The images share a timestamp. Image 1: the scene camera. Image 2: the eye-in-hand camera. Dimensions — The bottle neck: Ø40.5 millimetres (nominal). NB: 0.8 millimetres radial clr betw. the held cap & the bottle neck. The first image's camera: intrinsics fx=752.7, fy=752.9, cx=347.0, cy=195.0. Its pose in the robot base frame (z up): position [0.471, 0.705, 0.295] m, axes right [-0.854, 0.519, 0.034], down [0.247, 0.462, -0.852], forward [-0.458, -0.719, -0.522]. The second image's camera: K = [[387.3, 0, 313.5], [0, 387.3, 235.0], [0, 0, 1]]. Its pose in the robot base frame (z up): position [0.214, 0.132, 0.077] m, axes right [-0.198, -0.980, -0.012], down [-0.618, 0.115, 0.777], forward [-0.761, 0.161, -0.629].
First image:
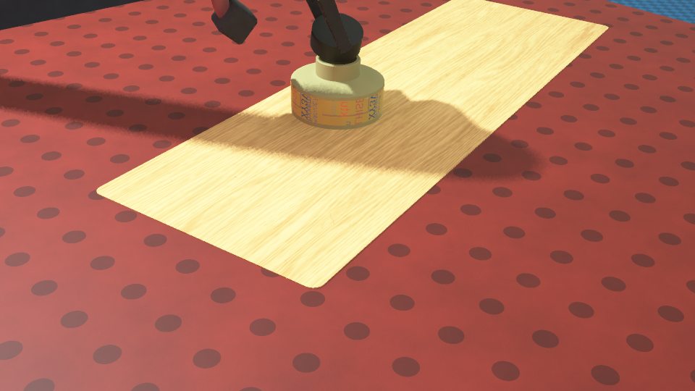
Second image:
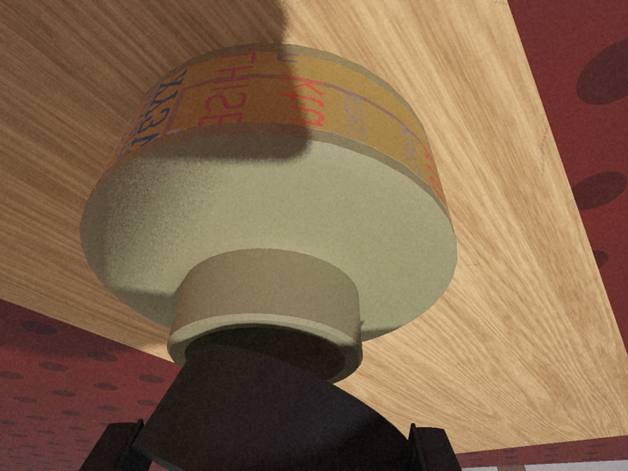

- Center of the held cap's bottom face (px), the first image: (335, 44)
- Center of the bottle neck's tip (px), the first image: (338, 57)
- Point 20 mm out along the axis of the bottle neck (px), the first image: (339, 36)
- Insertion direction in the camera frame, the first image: [-0.03, 0.85, 0.52]
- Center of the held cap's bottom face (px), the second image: (296, 411)
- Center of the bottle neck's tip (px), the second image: (266, 362)
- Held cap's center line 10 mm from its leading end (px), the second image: (273, 466)
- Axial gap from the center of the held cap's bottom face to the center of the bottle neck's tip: 9.6 mm
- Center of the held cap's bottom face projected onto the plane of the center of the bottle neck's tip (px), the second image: (298, 361)
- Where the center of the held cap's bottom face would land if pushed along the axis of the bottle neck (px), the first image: (335, 55)

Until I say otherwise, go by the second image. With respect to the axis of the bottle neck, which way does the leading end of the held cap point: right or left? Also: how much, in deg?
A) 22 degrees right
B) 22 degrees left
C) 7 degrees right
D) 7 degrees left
A
